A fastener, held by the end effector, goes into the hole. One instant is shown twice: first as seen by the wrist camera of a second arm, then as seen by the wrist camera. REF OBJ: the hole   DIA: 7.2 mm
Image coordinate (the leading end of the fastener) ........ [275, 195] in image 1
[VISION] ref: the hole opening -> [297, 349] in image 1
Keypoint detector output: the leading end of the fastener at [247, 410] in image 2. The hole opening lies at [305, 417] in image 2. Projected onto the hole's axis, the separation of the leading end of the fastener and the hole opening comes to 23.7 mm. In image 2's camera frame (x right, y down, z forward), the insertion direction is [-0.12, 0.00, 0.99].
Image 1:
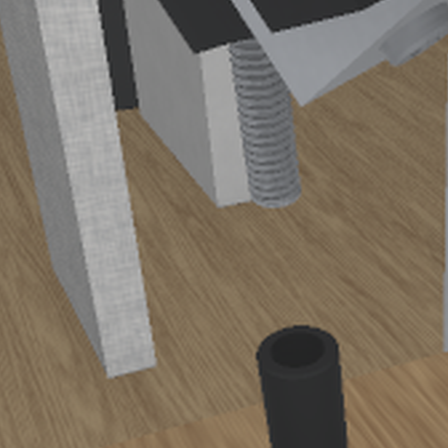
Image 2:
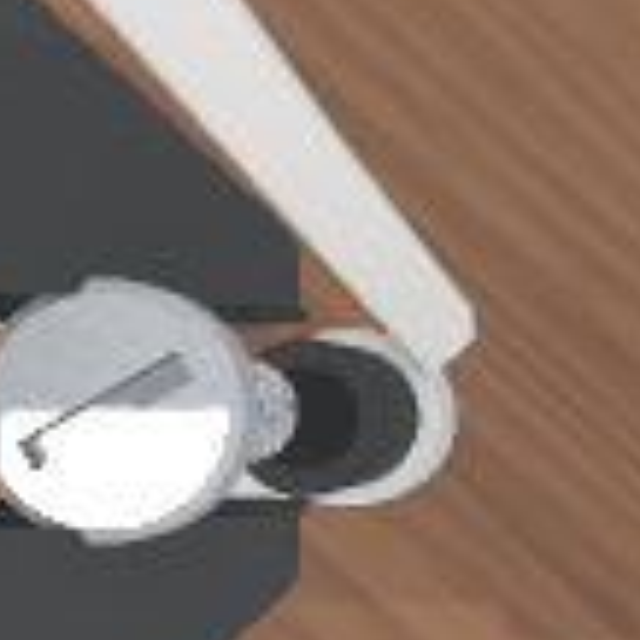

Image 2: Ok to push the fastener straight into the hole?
Yes. It's lined up and straight, so slide it straight in.
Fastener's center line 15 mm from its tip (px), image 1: [260, 73]
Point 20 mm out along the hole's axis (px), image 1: [280, 219]
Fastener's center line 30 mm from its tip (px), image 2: [145, 410]
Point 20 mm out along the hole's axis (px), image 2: [260, 418]
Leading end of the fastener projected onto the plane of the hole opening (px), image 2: [302, 410]
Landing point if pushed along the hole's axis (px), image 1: [296, 352]
